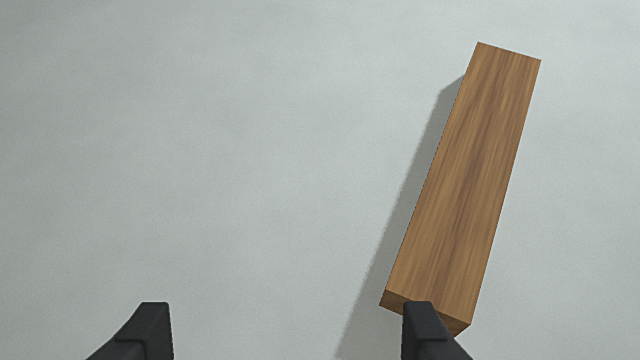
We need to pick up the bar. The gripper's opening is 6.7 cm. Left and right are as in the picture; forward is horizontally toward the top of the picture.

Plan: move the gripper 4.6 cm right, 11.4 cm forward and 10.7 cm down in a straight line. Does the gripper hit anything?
Yes
